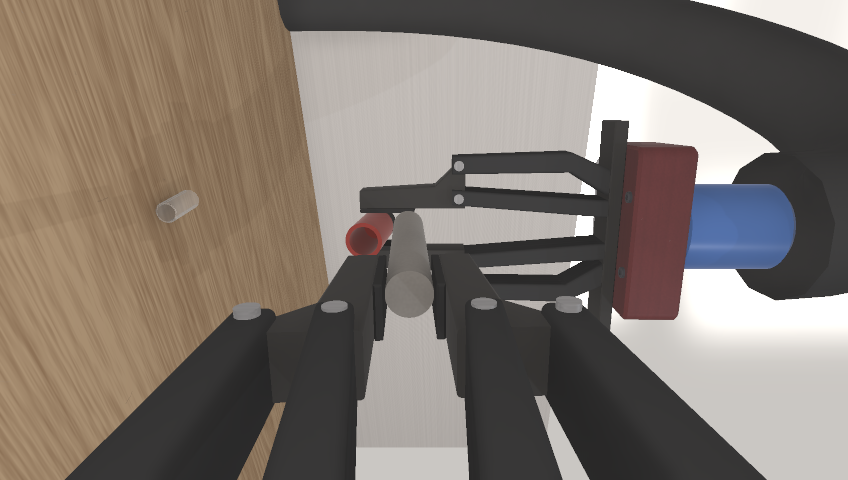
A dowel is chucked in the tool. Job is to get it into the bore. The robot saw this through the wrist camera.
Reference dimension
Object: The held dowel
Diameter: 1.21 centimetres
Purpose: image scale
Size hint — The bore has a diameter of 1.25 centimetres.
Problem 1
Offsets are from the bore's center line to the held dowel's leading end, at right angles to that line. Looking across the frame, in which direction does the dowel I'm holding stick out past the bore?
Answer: To the right.
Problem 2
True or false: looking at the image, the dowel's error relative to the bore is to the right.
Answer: True
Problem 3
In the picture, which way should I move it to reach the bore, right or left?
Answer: left
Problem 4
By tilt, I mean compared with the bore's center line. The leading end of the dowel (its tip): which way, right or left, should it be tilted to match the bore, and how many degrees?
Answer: Right, 7°
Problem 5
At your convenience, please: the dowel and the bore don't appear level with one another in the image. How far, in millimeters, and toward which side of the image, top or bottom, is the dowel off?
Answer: Toward the top, 8.2 mm
